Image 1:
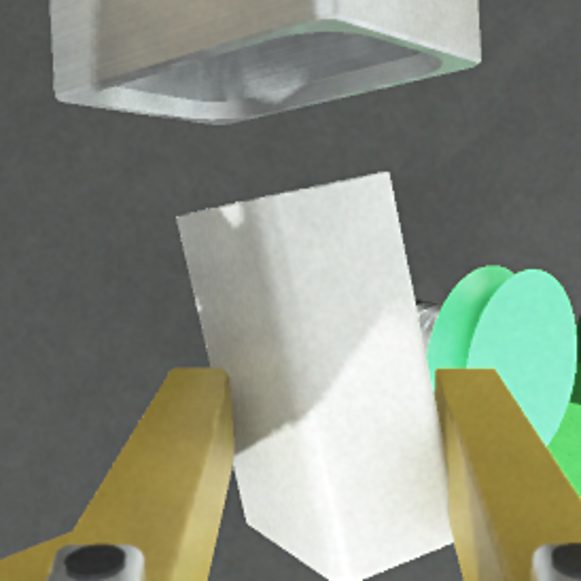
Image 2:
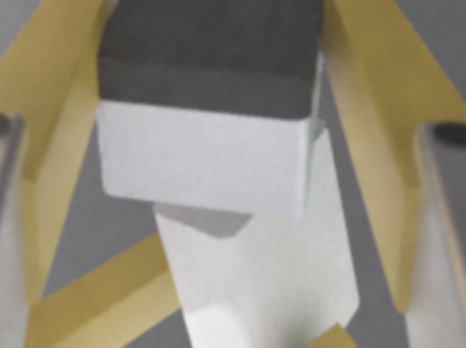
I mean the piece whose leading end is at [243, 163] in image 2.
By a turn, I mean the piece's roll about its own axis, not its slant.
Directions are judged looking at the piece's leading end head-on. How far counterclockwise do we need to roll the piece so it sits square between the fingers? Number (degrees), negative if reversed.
-25
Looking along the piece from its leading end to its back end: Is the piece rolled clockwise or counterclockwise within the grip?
counterclockwise
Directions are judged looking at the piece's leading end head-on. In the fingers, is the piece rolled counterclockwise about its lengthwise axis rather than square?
yes
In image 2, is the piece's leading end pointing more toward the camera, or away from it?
toward
